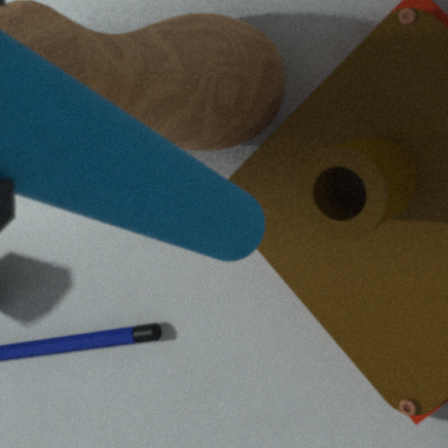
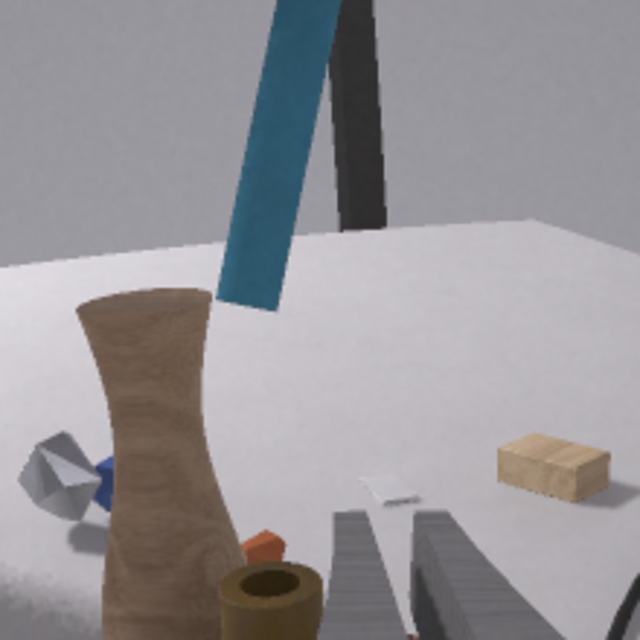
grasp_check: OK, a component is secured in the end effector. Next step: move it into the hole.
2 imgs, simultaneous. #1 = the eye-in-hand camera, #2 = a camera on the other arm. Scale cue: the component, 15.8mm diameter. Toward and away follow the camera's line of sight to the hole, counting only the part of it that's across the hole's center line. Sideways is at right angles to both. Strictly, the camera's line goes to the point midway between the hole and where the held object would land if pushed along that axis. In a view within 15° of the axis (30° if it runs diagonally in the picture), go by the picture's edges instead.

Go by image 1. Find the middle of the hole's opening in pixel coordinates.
(339, 193)
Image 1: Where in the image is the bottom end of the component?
(229, 224)
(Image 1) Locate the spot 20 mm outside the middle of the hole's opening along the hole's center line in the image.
(318, 202)
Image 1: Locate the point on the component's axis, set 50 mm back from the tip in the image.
(138, 180)
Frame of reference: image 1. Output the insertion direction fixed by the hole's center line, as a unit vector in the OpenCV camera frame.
[0.49, -0.01, 0.87]
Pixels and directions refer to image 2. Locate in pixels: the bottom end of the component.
(246, 305)
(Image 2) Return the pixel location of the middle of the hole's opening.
(270, 583)
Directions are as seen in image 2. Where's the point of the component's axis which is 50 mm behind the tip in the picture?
(285, 111)
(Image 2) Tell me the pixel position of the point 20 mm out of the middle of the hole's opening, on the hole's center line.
(264, 515)
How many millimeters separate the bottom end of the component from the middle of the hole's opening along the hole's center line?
75.0 mm
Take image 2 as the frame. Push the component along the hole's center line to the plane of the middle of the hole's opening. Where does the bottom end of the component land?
(268, 577)
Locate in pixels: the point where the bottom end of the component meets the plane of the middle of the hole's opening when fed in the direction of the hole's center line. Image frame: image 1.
(331, 184)
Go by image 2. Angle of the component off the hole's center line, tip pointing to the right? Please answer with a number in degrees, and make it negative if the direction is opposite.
-16
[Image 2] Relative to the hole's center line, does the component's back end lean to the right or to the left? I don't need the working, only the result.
right
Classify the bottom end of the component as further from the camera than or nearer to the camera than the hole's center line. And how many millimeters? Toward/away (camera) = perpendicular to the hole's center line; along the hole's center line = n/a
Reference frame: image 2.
further, 3.4 mm
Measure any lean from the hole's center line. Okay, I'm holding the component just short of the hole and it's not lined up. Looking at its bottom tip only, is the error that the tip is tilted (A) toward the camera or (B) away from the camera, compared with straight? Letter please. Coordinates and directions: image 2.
A
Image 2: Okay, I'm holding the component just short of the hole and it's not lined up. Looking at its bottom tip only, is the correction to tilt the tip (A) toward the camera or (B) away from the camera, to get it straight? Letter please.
B
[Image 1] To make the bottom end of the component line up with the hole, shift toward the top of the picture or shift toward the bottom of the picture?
down
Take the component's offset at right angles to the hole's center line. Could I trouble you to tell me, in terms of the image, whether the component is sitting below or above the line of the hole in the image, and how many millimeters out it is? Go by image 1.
Above, 3.2 mm
